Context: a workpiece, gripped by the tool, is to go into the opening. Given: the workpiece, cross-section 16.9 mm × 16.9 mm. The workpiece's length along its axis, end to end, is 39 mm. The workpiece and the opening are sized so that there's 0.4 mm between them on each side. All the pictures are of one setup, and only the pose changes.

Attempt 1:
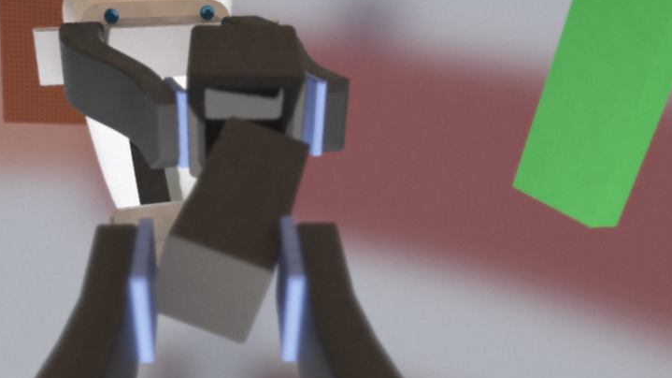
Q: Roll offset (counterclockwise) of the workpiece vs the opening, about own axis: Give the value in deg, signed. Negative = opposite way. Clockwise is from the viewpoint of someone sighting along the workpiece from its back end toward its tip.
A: -15
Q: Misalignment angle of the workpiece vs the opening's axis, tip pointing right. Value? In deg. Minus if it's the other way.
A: 14
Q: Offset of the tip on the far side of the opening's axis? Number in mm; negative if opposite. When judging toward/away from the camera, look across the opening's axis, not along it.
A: 1.2
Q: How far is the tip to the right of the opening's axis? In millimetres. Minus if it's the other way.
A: 2.3

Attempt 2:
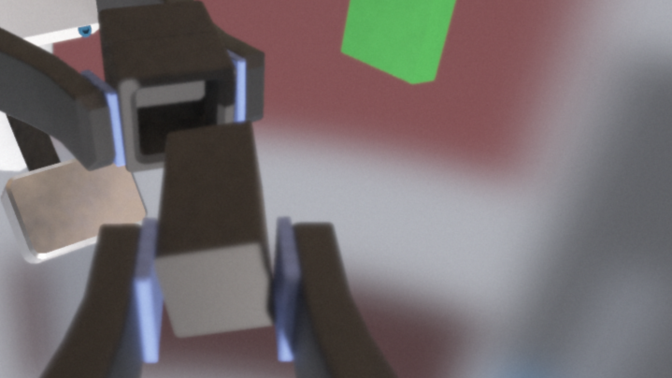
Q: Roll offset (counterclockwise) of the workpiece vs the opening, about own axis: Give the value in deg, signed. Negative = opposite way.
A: 11
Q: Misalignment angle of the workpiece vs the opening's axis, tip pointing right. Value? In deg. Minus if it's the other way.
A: 11
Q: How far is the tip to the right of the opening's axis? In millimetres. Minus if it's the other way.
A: 4.1

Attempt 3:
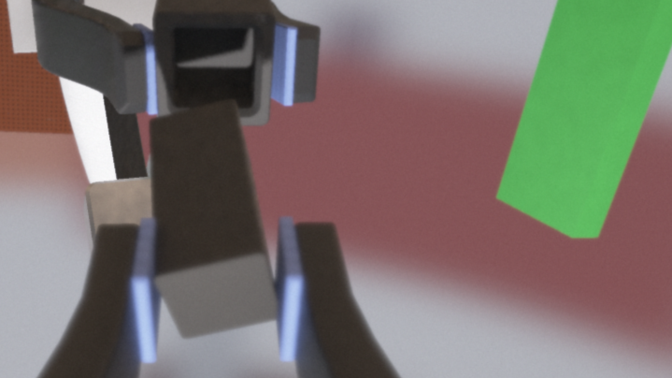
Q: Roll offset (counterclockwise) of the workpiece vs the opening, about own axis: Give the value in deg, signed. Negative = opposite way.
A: 14
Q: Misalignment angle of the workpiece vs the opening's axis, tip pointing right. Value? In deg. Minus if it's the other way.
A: -5
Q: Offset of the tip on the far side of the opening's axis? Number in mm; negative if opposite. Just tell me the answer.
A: 7.1
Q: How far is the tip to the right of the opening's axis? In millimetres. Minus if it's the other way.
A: -2.3
